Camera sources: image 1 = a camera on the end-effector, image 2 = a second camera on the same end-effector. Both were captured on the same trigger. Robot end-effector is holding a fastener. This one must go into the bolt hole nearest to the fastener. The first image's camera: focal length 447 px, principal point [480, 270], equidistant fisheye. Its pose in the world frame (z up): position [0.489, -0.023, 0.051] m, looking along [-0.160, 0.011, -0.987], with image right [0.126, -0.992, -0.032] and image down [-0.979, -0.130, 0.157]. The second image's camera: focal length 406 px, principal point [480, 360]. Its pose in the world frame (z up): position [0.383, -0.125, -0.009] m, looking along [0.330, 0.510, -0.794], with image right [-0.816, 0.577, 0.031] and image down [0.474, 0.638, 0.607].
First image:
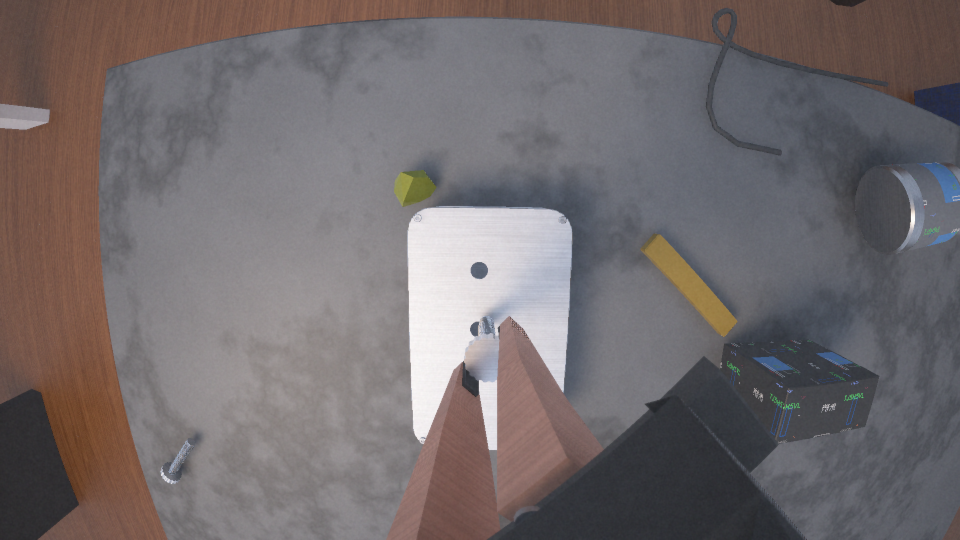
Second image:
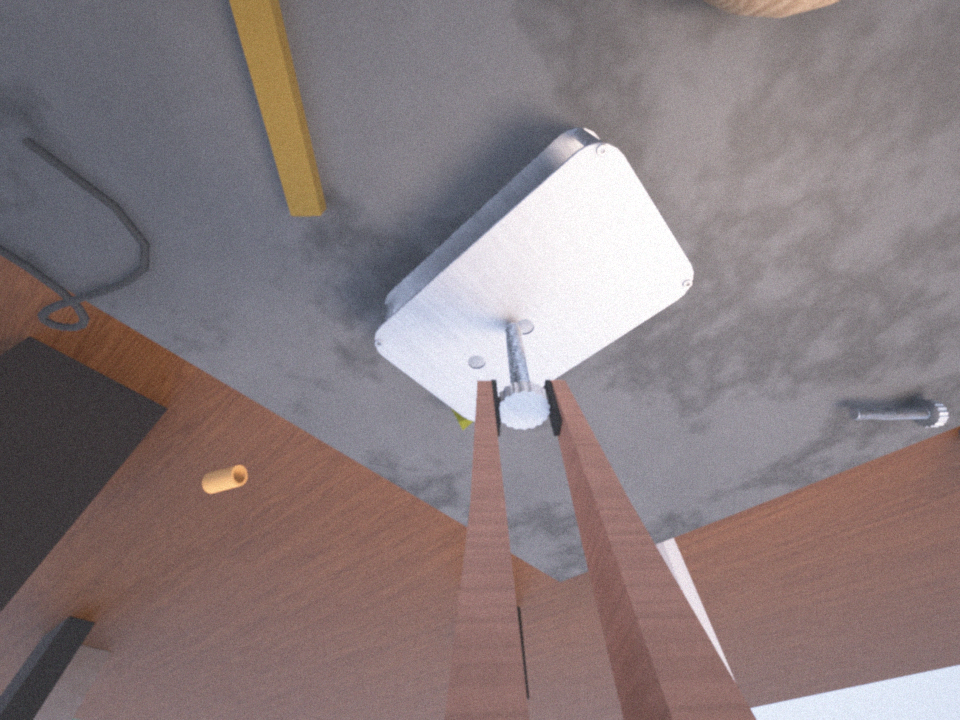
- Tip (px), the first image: [486, 322]
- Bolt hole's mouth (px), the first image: [478, 329]
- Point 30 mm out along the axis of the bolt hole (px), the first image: [476, 348]
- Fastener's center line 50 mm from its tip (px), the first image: [488, 355]
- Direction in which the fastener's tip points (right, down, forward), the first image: [0.00, -0.15, 0.99]
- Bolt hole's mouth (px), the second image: [524, 327]
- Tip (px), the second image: [513, 329]
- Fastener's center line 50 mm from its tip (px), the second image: [522, 400]
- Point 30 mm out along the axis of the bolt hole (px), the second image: [533, 365]
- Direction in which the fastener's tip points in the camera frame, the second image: [-0.01, -0.59, 0.81]
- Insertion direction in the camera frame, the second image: [-0.03, -0.61, 0.79]
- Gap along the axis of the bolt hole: 2 mm
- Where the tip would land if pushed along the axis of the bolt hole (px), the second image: [512, 327]
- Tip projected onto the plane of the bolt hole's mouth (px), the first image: [486, 321]
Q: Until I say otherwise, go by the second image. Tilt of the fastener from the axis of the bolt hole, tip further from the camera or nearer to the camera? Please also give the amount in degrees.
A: Further, 1°
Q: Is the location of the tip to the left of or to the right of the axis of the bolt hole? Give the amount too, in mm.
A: Left, 6 mm
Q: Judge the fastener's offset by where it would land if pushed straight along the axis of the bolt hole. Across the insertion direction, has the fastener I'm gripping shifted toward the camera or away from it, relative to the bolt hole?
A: It has shifted toward the camera.
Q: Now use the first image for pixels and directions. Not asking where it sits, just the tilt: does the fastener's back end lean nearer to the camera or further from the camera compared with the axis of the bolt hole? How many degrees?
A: Nearer, 1°
